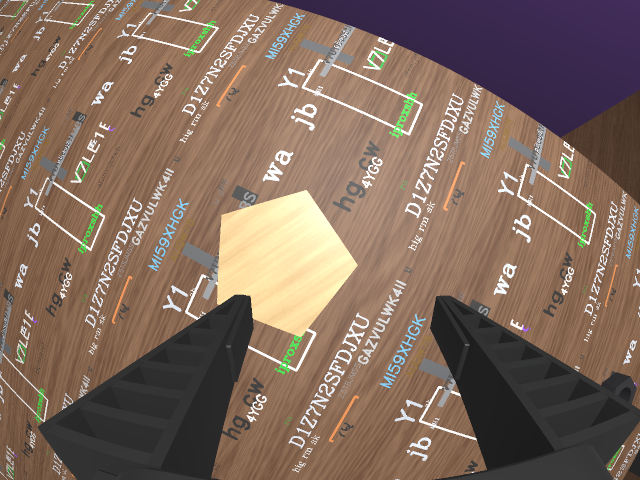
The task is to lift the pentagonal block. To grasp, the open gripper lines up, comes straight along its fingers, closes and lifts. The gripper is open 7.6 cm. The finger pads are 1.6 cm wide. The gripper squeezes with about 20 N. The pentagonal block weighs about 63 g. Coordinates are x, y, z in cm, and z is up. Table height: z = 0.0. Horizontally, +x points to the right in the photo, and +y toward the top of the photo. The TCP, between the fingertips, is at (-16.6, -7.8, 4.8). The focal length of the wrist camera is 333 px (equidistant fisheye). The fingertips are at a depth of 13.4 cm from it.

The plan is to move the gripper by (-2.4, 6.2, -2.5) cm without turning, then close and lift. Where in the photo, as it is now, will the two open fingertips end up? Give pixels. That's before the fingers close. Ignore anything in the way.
(219, 181) and (368, 182)

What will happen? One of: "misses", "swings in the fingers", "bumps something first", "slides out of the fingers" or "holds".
slides out of the fingers
